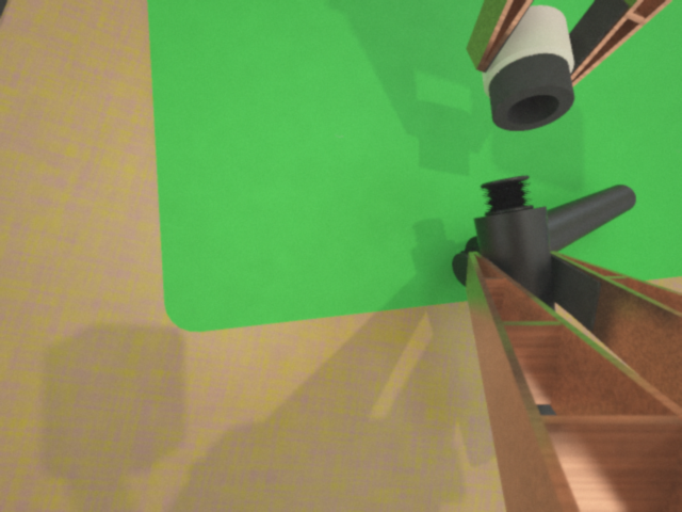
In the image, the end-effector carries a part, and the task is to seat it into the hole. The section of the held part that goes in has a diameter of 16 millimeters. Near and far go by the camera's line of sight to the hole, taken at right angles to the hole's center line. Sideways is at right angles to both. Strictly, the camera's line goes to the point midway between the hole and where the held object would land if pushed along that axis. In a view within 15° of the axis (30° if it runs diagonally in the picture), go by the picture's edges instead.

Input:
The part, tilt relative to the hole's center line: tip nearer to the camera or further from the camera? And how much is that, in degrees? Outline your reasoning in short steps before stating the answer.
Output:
If it were straight, the part would be seen about 65° from end-on
It's seen about 86° from end-on
Its back end leans 86 - 65 = 21° further from the camera, so its tip points nearer to the camera
Answer: nearer, 21°
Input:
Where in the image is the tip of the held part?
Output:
(504, 180)
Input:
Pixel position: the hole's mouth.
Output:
(532, 110)
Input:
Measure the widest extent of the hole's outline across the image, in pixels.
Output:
55 px
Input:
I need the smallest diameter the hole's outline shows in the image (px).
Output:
26 px
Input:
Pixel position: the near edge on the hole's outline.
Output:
(531, 96)
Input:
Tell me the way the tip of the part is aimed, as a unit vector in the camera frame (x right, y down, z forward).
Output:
[-0.17, -0.98, -0.05]
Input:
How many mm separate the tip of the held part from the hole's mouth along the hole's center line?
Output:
23.7 mm
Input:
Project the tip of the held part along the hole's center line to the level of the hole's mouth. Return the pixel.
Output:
(496, 118)
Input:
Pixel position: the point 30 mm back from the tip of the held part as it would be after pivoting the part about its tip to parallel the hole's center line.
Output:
(514, 267)
